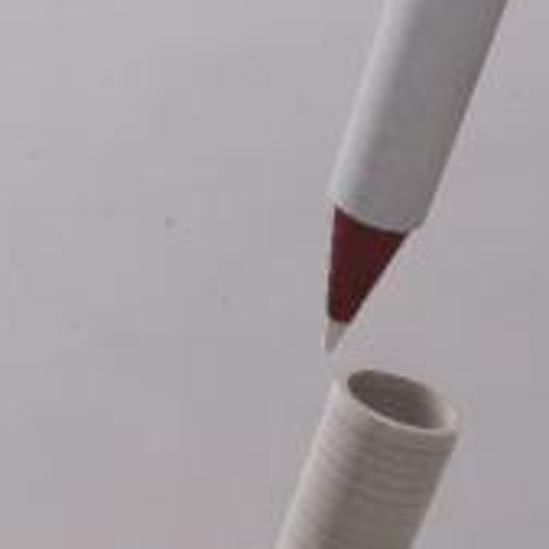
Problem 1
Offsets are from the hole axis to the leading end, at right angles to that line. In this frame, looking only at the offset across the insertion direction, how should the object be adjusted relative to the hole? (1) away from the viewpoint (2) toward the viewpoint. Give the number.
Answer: 1
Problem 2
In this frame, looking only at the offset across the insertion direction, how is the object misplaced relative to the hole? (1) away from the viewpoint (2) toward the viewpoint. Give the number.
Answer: 2
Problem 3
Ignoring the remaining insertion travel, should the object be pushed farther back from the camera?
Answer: Yes.
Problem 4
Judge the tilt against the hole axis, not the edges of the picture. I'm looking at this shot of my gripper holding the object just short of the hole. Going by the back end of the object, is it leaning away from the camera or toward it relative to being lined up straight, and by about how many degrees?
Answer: Toward the camera, 10°
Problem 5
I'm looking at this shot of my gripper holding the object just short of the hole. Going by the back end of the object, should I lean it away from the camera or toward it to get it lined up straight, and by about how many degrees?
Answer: Away from the camera, 10°
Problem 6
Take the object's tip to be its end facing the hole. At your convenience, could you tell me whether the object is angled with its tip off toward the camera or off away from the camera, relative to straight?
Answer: Away
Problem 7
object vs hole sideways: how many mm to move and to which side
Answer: 11.0 mm, right
